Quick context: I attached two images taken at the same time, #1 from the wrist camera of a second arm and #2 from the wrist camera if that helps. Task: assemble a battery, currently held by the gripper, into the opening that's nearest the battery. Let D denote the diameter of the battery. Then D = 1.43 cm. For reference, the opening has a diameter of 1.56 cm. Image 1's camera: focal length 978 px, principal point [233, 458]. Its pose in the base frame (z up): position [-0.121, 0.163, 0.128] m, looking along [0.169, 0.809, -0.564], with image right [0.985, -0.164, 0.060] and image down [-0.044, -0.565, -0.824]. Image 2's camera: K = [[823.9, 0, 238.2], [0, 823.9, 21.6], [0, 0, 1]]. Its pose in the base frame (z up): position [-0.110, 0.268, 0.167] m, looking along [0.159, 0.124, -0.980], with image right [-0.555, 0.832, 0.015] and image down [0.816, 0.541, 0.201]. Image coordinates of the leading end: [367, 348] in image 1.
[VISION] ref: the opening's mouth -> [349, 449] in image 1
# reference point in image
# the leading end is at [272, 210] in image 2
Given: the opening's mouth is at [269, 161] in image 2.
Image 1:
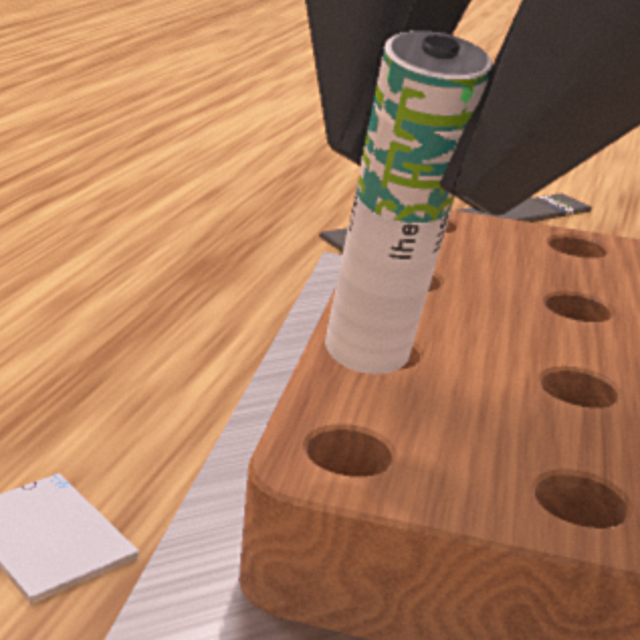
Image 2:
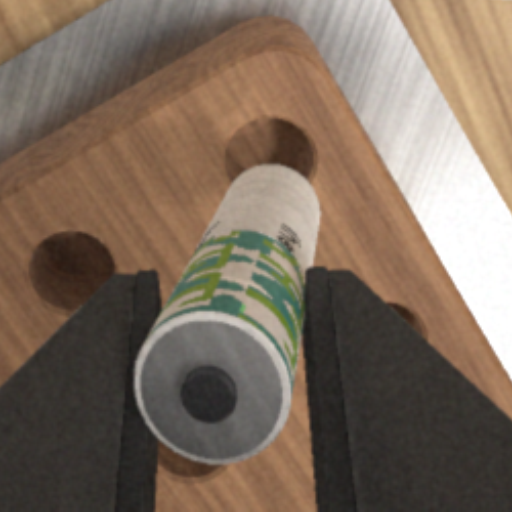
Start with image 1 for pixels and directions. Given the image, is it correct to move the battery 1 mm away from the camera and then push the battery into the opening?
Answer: No. Swing the battery's back end 4.0 degrees left and 10.5 degrees away from the camera, pivoting on its leading end. Then make that move, and guide it straight in.
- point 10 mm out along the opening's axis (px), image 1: [357, 401]
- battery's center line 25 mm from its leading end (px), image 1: [398, 217]
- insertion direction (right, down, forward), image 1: [-0.06, 0.82, 0.56]
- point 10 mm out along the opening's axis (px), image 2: [272, 184]
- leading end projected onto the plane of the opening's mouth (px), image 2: [265, 159]
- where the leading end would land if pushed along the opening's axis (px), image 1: [351, 451]

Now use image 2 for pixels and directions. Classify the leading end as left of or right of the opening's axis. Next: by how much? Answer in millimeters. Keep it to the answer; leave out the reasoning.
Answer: 1 mm left

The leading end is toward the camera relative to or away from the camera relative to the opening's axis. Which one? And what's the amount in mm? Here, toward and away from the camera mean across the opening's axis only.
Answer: 0 mm
